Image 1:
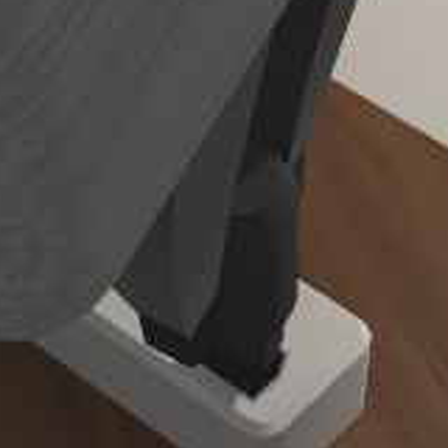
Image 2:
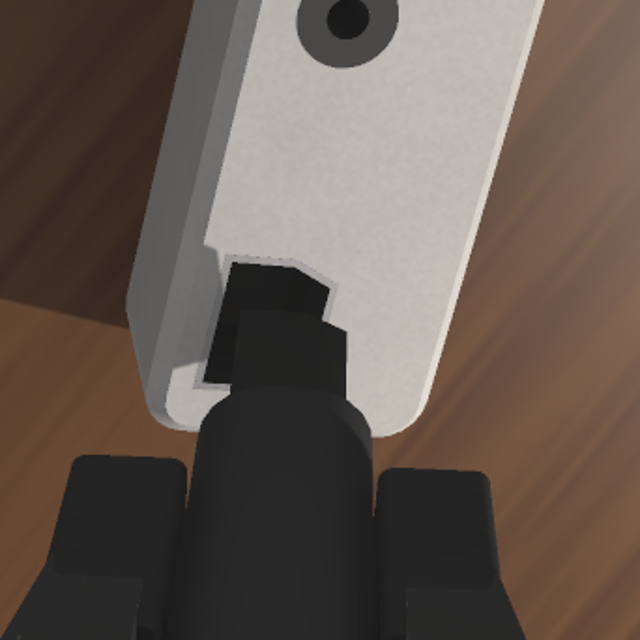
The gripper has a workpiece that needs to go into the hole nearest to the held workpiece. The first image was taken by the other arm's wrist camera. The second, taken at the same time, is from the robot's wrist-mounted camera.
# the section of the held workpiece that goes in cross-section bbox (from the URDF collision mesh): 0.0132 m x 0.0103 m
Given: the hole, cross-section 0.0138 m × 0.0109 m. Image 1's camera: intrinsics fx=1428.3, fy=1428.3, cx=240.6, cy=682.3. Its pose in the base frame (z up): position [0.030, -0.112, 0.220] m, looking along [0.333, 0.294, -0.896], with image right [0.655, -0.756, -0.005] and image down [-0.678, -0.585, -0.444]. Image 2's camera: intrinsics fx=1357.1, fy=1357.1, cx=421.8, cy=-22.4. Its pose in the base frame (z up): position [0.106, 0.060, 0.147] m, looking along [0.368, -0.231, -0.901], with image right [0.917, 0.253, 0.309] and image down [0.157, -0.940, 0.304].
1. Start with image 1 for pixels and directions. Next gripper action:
Swing the workpiece's back end 17 degrees further from the camera, pivoting on its tip. Roll it 11 degrees clockwise, as seen from its back end. Move the workpiece 0.6 mm nearer to the camera. Then push it straight in.
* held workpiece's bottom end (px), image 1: [245, 328]
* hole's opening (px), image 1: [242, 358]
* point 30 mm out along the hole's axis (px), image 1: [241, 229]
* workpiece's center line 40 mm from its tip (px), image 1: [236, 207]
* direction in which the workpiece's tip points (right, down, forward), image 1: [0.03, 0.17, 0.98]
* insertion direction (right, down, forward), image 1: [0.00, 0.44, 0.90]
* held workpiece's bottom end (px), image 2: [290, 365]
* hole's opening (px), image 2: [268, 326]
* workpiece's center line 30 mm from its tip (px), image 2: [272, 624]
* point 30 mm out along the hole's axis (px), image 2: [344, 521]
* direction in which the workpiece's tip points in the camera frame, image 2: [-0.04, -0.41, 0.91]
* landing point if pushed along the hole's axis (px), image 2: [275, 326]
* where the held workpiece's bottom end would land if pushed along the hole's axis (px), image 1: [245, 356]
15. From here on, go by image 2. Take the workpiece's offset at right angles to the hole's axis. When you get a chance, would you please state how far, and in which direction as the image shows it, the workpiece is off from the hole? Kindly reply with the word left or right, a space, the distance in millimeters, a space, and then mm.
right 0.6 mm
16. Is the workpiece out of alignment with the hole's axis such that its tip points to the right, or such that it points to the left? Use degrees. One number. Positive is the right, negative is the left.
17
